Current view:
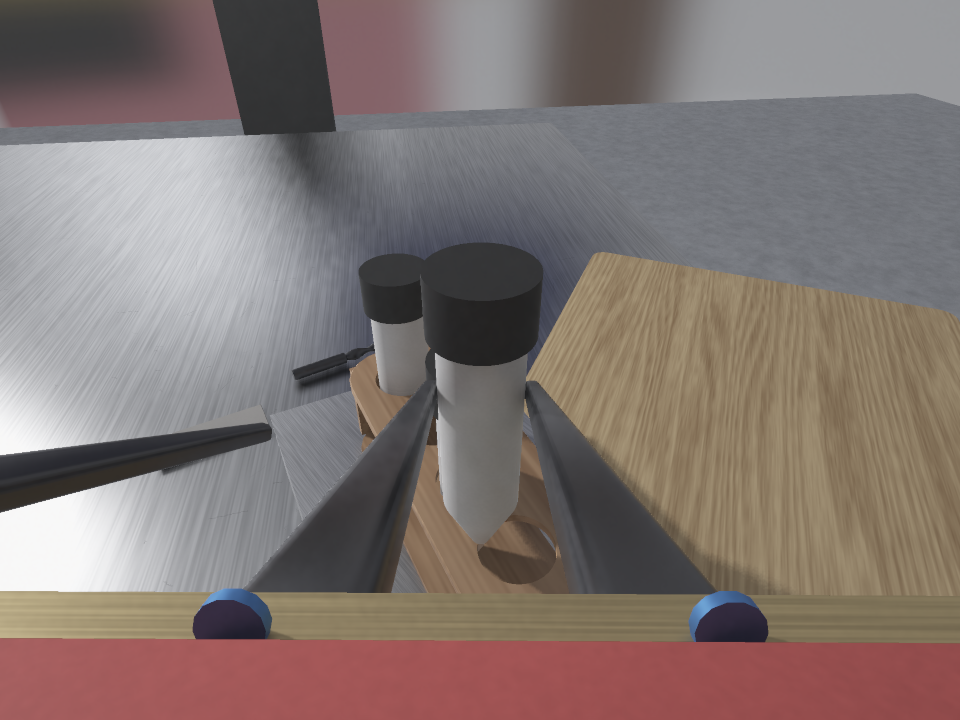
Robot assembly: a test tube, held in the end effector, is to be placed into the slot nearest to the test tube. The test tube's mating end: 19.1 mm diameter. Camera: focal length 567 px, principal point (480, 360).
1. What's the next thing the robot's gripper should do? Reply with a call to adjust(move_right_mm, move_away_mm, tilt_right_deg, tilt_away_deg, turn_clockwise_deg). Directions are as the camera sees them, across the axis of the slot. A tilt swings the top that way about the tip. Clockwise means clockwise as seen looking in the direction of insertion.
adjust(10.0, -1.7, 0, 0, 0)
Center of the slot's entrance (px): (516, 547)
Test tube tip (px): (480, 536)
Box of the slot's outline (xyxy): [477, 515, 556, 584]
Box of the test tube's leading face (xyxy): [471, 529, 489, 544]
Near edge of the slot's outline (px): (516, 584)
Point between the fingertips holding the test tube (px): (481, 388)
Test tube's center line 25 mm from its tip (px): (480, 474)
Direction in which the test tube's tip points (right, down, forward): [0.00, 0.80, 0.60]
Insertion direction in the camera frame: [0.00, 0.80, 0.60]
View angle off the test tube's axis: 35.8°
